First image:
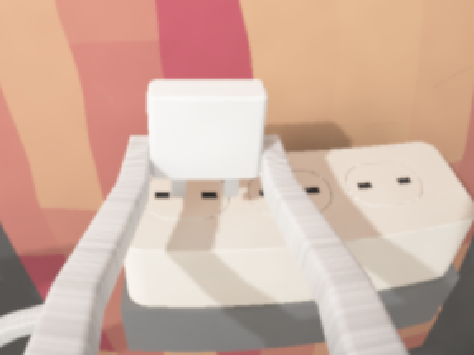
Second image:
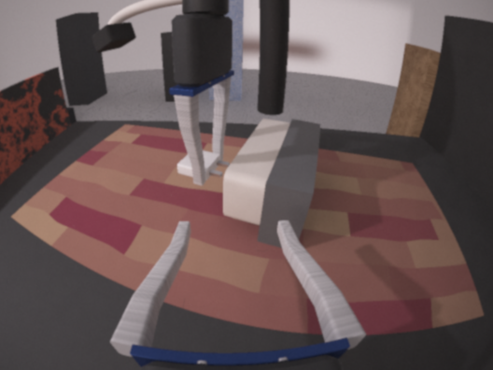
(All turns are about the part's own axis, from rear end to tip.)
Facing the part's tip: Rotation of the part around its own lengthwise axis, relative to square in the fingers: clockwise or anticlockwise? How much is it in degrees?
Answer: 0 deg
